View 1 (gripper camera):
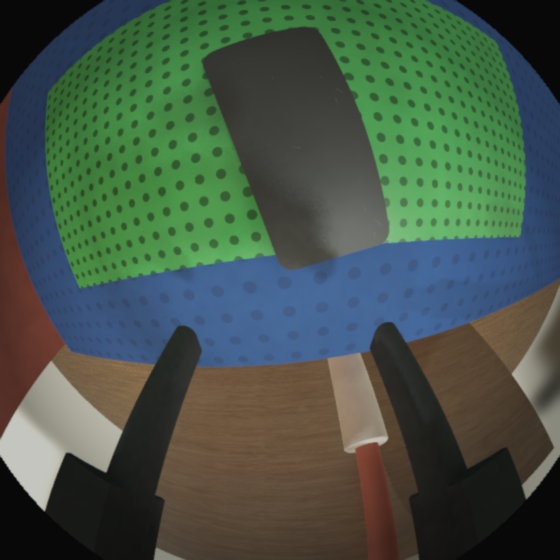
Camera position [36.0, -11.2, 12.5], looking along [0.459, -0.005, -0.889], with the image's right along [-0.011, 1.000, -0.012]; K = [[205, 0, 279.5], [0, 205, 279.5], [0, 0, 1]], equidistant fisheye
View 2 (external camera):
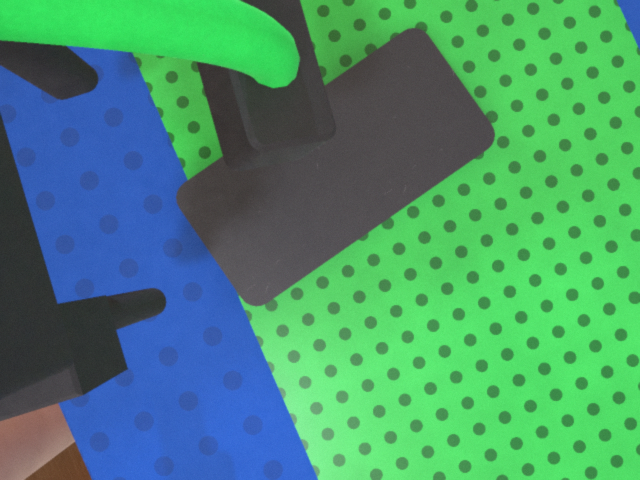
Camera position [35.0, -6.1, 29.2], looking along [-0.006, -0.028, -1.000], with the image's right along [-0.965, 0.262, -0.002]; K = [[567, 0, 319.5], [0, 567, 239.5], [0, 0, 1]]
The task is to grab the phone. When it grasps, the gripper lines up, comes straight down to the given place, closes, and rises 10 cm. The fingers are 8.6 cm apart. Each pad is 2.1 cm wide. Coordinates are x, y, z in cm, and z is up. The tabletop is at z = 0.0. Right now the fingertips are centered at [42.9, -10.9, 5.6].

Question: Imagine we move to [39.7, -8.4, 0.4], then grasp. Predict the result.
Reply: It slips out as the fingers close.
